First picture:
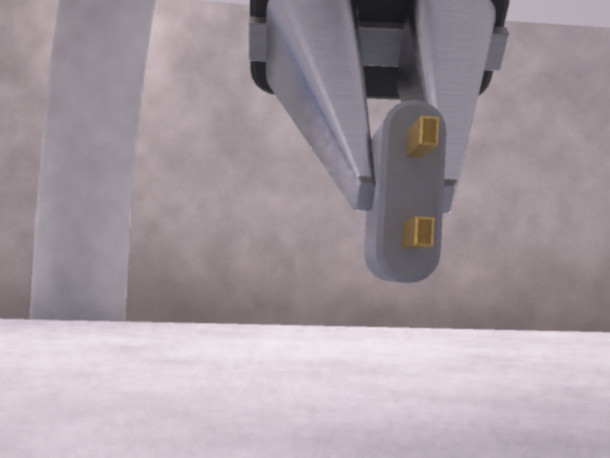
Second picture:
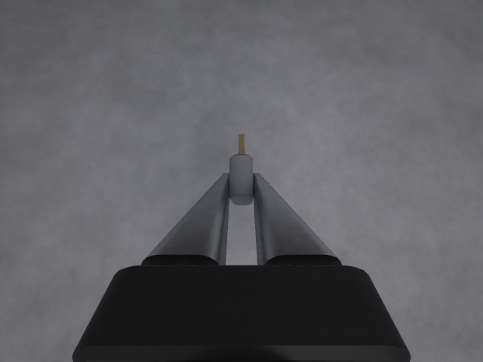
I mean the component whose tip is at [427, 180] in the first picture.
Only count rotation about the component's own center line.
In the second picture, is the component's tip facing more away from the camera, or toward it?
away
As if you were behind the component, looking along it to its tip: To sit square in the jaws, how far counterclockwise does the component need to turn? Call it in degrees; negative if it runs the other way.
-2
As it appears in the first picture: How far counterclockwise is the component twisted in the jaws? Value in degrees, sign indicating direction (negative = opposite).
-2
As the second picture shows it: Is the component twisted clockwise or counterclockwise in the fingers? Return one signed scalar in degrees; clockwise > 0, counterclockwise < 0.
-2
